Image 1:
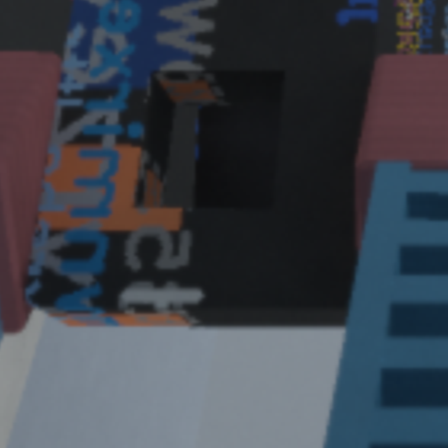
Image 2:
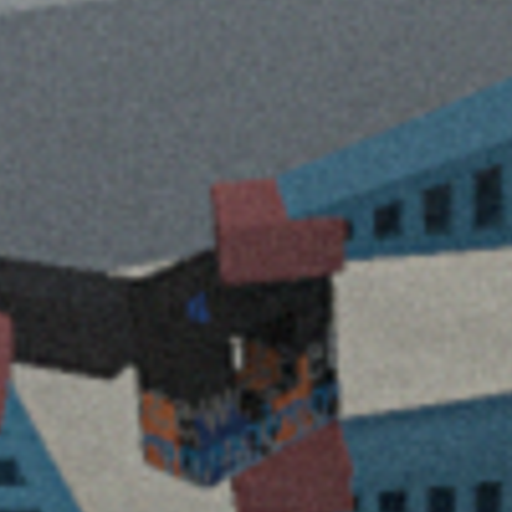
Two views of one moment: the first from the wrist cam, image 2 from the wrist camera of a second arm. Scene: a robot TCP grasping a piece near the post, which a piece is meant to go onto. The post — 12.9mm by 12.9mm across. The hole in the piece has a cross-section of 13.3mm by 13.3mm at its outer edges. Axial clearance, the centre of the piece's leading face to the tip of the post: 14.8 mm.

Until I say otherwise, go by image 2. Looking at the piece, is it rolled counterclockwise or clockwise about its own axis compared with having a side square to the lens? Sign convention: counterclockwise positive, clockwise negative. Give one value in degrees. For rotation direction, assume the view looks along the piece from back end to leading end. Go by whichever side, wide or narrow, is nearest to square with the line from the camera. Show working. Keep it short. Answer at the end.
Across its leading end, its midline runs from [200, 250] to [214, 430]
Square to the camera, that would run from [240, 248] to [174, 436]
So it's rolled about 34° counterclockwise
Final answer: 34

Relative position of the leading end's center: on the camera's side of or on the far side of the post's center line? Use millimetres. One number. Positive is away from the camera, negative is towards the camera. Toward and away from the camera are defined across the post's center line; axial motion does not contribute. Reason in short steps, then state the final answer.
Leading end at [207, 342], post at [128, 329]
Gap along the axis ≈ 14.8 mm
Pushed straight on, it lands at [125, 329]
Its miss has a component of 3.7 px towards the camera
Scale that way ≈ 2.99 px/mm
Offset = 3.7 / 2.99 = 1.2 mm
Final answer: -1.2

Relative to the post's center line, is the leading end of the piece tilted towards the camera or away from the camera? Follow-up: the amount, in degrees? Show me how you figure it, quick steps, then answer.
If it were straight, the piece would be seen about 64° from end-on
It's seen about 48° from end-on
Its back end leans 64 - 48 = 16° towards the camera, so its leading end points away from the camera
Final answer: Away, 16°

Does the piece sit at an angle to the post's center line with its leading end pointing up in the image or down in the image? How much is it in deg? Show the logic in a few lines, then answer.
Leading end at [207, 342]
10 mm back along its center line: [254, 358]
If it were straight, that would be at [266, 351]
The difference has a component of 8.4 px down in the image
At about 6.53 px/mm, that's 8.4 / 6.53 = 1.3 mm
Its back end leans asin(1.3 / 10) = 7° that way, so its leading end points up in the image
Final answer: Up, 7°
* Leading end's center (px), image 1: [231, 167]
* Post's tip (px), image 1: [251, 164]
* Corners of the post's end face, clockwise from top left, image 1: [199, 105], [310, 107], [305, 225], [191, 223]
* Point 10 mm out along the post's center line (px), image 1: [234, 174]
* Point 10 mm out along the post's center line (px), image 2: [184, 338]
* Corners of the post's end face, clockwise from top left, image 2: [105, 308], [145, 278], [151, 350], [111, 382]
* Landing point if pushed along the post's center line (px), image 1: [256, 154]

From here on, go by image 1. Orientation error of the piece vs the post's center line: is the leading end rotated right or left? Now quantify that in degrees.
Left, 1°
